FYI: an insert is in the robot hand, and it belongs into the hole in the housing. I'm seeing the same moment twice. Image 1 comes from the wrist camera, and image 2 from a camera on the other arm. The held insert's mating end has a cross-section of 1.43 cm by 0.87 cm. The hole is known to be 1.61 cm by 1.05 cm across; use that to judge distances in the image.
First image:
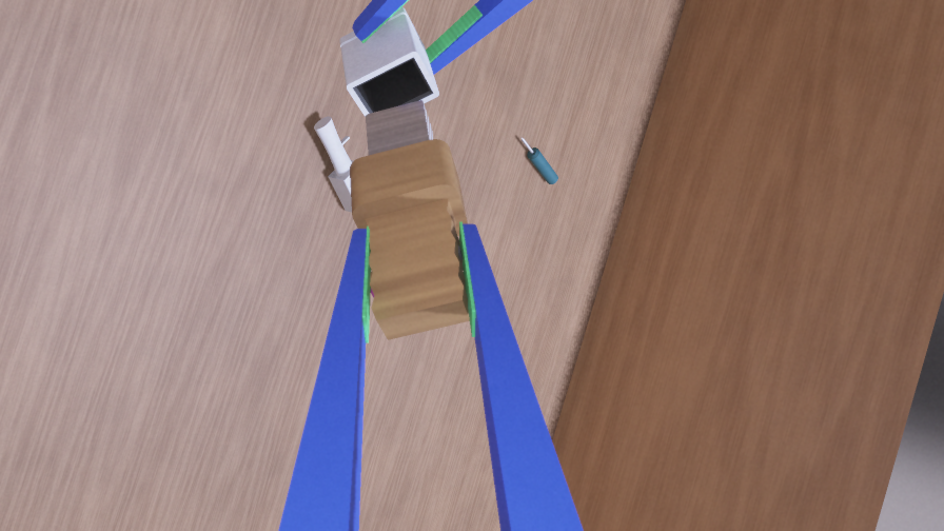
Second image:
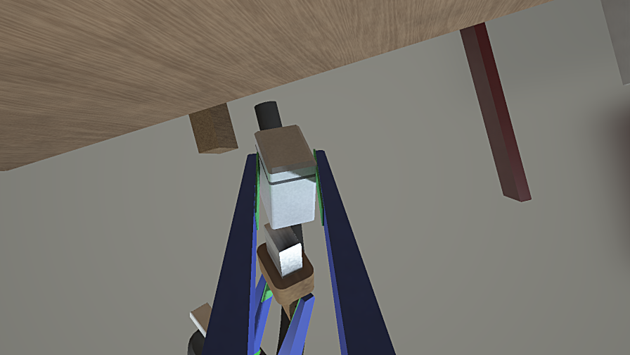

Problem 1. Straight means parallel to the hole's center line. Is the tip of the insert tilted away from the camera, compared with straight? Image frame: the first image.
No

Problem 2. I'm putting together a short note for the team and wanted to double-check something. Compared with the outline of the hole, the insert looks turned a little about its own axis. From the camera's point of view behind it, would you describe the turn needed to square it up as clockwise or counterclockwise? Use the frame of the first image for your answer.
Counterclockwise

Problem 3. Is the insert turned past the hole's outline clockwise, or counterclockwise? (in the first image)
clockwise

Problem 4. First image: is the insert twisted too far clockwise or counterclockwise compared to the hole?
clockwise

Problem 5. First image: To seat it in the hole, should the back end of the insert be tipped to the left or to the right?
right

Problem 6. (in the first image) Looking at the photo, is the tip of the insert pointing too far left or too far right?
It's pointing too far right.

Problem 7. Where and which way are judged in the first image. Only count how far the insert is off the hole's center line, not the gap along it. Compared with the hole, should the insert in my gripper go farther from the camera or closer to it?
It should go farther from the camera.

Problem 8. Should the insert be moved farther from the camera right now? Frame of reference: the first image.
Yes

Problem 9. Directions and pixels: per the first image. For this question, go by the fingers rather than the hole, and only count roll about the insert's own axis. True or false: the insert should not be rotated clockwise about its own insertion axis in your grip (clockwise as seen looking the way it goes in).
False

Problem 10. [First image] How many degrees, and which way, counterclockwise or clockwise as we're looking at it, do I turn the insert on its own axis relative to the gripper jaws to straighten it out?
13.1 degrees clockwise
